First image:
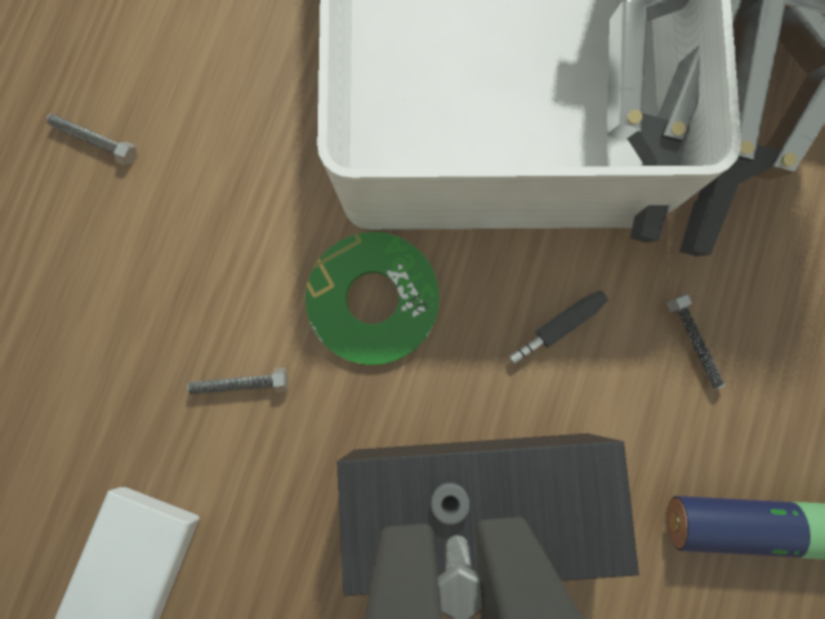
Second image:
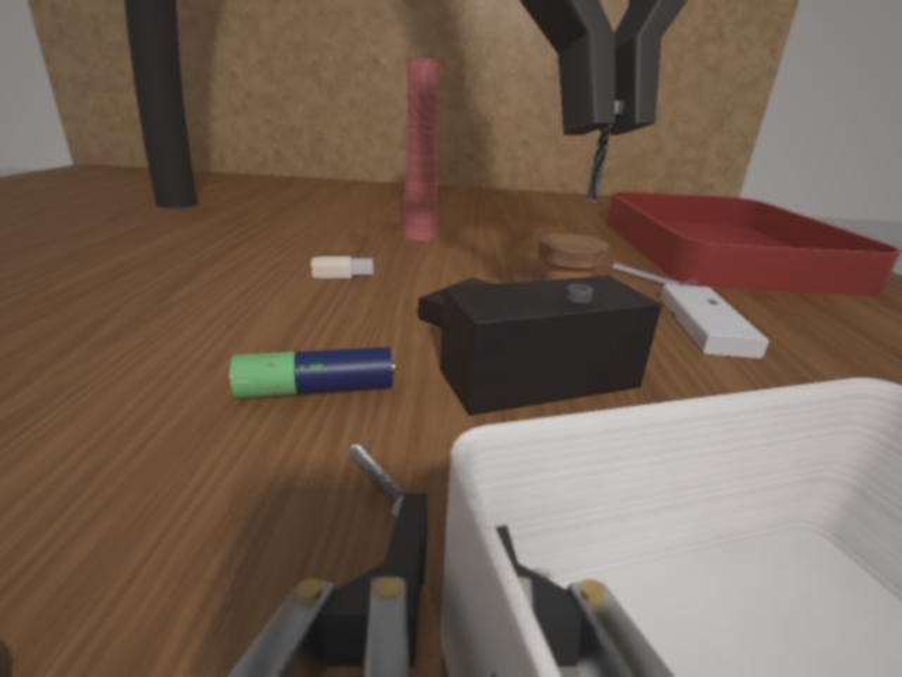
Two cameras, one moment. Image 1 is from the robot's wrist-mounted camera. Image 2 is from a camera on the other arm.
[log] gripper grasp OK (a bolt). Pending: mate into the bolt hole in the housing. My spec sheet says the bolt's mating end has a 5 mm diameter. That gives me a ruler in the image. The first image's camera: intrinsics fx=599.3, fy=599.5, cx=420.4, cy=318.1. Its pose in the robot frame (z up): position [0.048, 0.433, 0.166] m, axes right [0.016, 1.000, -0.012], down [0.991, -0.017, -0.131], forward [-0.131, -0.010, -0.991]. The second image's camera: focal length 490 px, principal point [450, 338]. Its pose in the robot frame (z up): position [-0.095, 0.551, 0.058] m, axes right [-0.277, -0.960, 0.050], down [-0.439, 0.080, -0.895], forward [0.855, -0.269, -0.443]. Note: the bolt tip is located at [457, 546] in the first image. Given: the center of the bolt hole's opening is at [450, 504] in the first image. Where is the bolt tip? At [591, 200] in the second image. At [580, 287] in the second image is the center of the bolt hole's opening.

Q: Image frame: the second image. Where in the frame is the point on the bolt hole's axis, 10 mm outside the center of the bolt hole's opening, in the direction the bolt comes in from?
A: [584, 265]
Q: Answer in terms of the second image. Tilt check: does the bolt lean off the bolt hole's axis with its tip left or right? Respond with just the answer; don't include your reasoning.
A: left
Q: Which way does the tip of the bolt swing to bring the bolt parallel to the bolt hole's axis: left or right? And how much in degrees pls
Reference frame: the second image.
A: right, 2°
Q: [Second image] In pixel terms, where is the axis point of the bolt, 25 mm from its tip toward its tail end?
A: [605, 132]
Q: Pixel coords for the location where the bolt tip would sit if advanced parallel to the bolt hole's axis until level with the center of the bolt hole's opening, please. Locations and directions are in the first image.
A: [451, 515]
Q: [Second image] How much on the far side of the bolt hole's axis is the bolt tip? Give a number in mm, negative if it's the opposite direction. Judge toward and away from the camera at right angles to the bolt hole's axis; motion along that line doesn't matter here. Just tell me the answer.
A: 2.4
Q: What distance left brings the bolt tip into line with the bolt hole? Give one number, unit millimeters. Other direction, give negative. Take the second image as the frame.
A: -1.7
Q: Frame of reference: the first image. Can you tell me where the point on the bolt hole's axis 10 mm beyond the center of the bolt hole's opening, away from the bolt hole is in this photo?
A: [451, 511]
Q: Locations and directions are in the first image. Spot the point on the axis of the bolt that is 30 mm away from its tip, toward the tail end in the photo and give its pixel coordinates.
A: [460, 586]
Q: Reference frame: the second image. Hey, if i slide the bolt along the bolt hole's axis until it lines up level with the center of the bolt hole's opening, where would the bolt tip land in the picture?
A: [576, 285]
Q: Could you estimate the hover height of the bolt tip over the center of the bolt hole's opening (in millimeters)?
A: 36.4 mm
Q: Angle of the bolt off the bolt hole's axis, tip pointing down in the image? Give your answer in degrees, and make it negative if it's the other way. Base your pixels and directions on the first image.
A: 0
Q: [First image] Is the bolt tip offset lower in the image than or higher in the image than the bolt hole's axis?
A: lower
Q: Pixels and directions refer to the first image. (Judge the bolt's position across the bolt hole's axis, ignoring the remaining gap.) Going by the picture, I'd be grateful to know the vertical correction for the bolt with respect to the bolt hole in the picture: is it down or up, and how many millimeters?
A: Up, 3.0 mm
